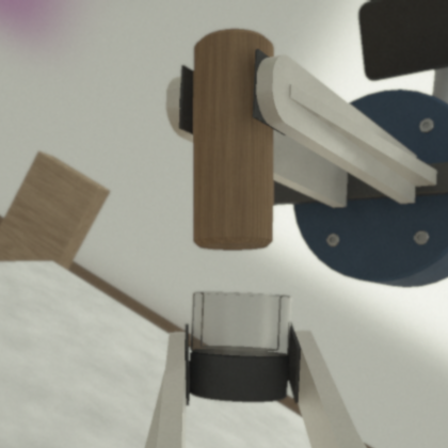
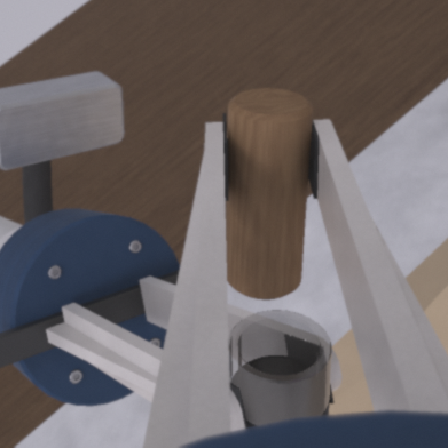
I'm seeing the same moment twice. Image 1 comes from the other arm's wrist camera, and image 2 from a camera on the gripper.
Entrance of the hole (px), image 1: [241, 294]
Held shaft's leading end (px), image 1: [232, 246]
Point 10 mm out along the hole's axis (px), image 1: [243, 254]
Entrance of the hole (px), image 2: [279, 342]
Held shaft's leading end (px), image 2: [263, 279]
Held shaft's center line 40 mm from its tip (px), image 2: [269, 134]
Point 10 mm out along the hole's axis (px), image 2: [279, 309]
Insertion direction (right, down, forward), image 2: [0.03, 0.92, 0.38]
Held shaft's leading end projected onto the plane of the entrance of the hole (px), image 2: [263, 313]
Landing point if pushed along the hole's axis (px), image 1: [231, 292]

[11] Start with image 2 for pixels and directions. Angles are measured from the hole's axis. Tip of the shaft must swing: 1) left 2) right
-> 2

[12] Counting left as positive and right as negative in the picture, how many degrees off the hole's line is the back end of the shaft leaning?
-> -2°

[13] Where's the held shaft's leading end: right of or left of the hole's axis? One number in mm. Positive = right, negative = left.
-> -4.0

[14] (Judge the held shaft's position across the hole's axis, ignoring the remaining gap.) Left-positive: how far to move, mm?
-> -4.0 mm

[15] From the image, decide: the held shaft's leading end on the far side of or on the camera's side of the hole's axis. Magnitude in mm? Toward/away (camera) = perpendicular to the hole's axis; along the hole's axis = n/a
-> Far side, 10.4 mm

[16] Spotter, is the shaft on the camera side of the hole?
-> No
